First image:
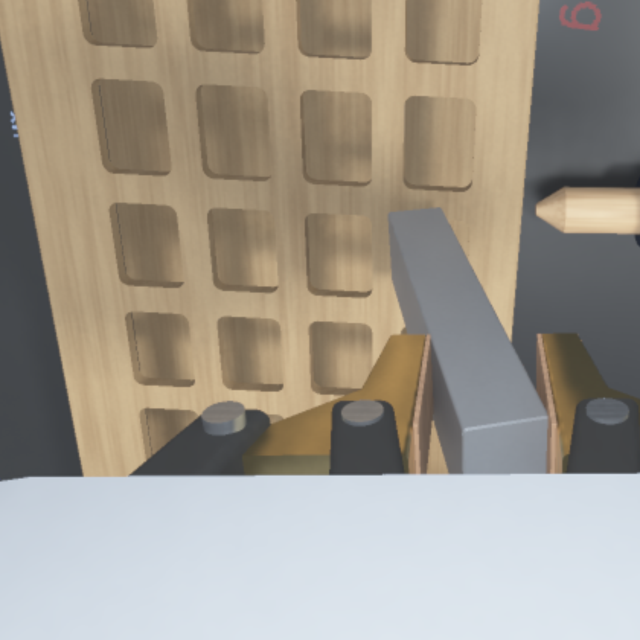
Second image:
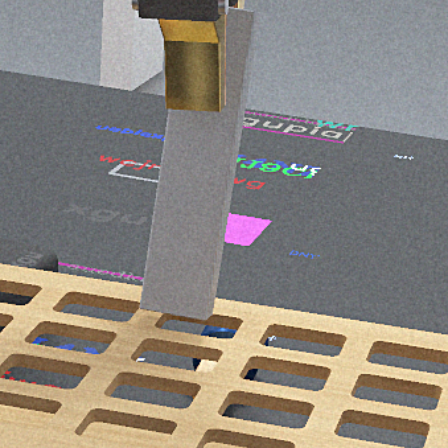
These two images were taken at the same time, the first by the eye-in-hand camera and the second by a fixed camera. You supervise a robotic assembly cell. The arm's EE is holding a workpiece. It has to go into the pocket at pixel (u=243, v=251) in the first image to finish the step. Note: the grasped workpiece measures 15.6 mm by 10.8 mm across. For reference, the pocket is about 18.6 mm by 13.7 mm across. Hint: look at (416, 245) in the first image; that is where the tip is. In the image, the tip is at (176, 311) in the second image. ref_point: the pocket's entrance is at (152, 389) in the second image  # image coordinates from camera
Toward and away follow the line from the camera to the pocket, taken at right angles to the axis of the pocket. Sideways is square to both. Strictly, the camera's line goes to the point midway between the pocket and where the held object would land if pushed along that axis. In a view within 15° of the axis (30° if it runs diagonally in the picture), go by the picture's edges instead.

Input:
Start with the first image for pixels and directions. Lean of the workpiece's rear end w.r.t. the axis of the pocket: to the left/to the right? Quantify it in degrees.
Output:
right, 13 degrees
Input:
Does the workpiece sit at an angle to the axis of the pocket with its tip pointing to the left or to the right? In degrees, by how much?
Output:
left, 13 degrees
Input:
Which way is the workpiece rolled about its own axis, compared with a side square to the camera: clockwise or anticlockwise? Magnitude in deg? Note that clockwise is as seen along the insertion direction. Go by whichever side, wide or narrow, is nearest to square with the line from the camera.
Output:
clockwise, 17 degrees
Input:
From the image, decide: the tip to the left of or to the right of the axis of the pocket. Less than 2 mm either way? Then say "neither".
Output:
right
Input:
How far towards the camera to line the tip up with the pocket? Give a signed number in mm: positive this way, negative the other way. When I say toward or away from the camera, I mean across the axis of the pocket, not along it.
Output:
-19.4
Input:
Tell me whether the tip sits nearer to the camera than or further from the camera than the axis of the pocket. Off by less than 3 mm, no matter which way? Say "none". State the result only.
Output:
nearer
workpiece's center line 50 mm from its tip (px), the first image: (472, 388)
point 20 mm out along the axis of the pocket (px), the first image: (211, 293)
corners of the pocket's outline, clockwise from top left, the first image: (206, 207), (274, 210), (278, 293), (213, 290)
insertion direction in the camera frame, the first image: [0.02, -0.40, 0.92]
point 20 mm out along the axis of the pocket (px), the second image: (158, 301)
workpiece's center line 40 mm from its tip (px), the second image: (203, 136)
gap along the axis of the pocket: 3.4 mm
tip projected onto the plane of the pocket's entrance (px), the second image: (175, 325)
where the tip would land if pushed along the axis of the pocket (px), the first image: (417, 239)
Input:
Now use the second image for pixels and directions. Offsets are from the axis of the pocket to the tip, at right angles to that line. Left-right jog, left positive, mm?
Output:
4.0 mm
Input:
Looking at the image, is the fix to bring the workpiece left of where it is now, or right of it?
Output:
The fix is to bring it left.
